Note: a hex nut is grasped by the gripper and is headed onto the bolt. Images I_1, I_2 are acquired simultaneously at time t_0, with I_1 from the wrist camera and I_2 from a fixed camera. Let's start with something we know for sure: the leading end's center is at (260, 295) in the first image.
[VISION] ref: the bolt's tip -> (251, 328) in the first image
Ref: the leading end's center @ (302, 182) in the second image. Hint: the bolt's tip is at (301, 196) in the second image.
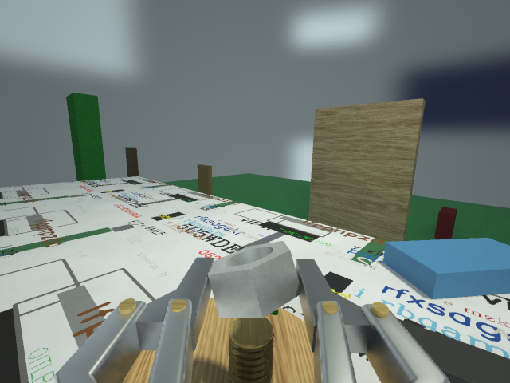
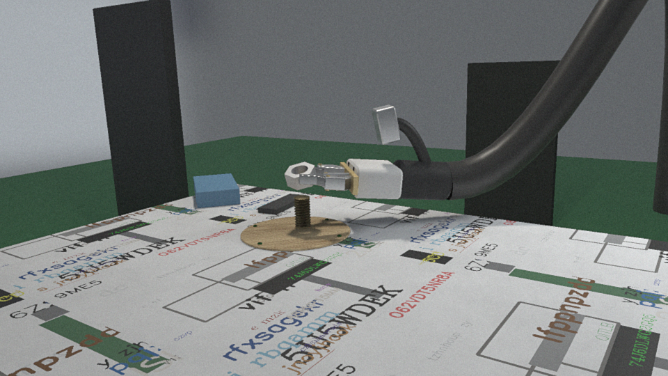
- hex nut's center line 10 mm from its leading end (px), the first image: (253, 272)
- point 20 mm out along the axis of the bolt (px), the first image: (252, 286)
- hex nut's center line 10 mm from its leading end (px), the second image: (300, 174)
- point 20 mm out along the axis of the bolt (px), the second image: (301, 180)
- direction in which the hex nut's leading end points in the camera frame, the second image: [0.18, 0.84, 0.51]
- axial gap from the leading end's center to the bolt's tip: 17.2 mm
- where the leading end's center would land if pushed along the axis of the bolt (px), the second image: (303, 196)
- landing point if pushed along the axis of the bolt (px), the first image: (259, 331)
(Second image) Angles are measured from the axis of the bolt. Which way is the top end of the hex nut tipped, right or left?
It's tipped left.
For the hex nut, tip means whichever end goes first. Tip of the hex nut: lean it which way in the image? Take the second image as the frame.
Left
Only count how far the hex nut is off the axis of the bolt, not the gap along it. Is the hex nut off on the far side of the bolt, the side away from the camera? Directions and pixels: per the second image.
Yes
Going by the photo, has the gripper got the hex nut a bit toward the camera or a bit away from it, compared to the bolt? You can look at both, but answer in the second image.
A bit away from the camera, 3.6 mm.
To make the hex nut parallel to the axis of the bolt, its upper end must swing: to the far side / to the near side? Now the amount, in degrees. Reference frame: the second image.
far side, 18 deg
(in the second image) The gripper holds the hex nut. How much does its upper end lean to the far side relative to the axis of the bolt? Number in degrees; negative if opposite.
-18
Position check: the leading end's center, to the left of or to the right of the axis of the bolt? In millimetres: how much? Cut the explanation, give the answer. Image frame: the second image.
right, 1.8 mm
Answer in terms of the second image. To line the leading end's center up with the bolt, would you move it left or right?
left
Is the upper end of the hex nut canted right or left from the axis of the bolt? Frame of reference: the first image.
left
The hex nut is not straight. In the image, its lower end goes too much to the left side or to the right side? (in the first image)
right
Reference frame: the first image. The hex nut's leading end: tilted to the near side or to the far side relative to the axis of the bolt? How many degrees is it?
near side, 11 deg
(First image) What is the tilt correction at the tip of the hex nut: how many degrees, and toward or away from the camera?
11° away from the camera
